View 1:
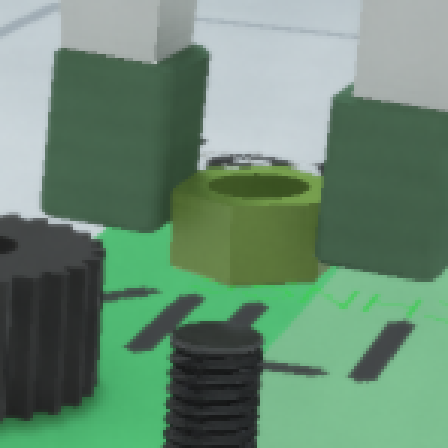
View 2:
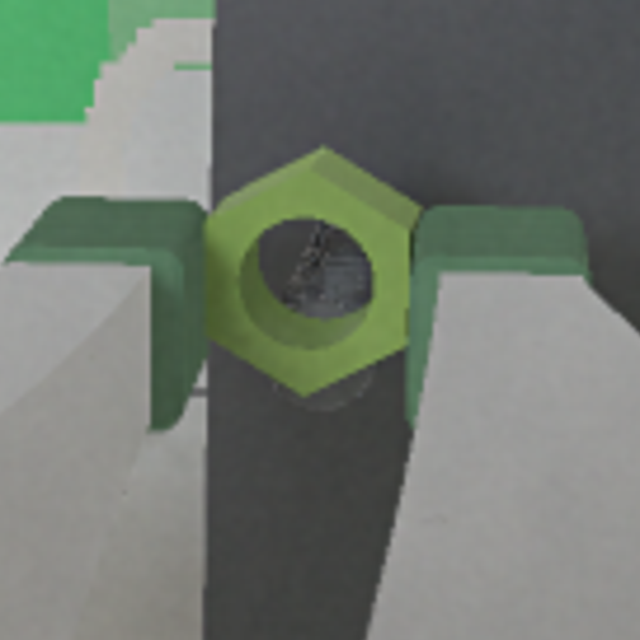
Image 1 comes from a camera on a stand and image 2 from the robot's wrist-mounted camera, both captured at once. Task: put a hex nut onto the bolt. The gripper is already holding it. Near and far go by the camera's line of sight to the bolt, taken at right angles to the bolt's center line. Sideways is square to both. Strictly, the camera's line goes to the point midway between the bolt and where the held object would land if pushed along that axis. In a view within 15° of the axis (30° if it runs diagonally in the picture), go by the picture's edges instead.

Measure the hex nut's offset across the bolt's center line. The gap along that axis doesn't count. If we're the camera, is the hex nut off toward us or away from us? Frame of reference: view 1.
away from us
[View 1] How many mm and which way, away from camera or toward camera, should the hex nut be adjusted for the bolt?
7.5 mm toward the camera.
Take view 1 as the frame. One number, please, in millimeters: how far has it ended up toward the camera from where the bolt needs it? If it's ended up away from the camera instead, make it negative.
-7.5 mm
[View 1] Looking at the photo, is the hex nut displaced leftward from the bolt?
No
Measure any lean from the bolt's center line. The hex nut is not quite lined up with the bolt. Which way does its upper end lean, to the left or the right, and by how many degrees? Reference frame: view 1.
To the left, 2°
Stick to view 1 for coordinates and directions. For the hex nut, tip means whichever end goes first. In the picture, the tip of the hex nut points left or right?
right
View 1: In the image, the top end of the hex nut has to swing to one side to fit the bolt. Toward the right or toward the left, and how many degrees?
Toward the right, 2°
